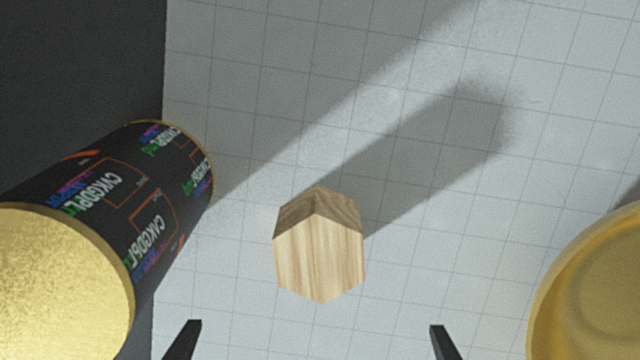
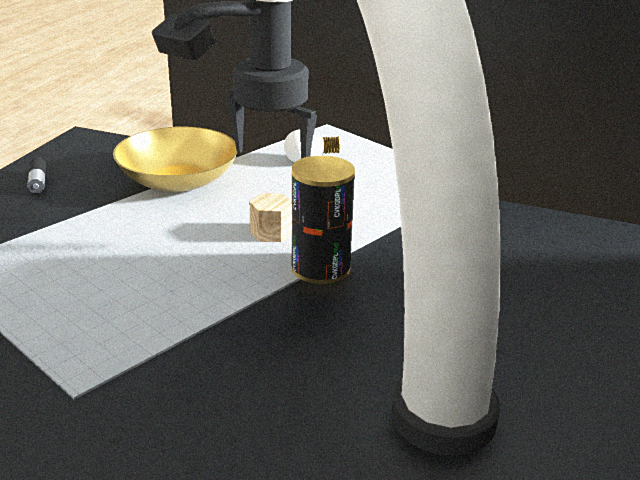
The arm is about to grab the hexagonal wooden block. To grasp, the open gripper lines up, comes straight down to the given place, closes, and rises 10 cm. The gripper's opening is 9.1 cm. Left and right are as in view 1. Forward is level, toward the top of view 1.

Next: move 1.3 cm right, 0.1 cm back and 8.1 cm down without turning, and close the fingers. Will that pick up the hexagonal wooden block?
Yes

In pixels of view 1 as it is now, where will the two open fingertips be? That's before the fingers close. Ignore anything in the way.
[260, 235] and [422, 238]

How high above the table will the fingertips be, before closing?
1.2 cm

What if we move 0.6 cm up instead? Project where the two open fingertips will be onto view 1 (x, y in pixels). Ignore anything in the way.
[198, 332] and [432, 338]

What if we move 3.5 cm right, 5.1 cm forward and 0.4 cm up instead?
[284, 211] and [542, 216]

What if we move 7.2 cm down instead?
[235, 239] and [402, 243]

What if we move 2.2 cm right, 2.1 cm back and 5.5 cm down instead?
[274, 291] and [446, 295]

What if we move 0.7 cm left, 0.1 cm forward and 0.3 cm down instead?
[187, 315] and [411, 320]

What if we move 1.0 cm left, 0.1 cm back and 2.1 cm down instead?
[192, 294] and [396, 298]

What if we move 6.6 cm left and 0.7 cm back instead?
[42, 334] and [264, 339]
